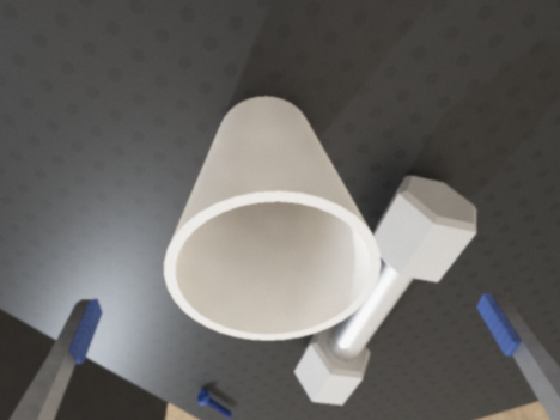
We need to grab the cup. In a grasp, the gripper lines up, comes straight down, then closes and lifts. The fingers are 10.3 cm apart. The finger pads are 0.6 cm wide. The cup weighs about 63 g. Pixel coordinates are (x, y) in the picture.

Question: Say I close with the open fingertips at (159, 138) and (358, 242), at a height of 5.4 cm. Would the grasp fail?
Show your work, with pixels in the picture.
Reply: Way in: clear.
The fingers overlap it by 4.2 cm from their tips.
Width at the pads: 6.7 cm
Once gripped, the pads press on it head-on.
Weight: about 63 g
Center of mass: (267, 189), 0.2 cm horizontally from the middle of where it's gripped
The pads can hold that.
Answer: No.
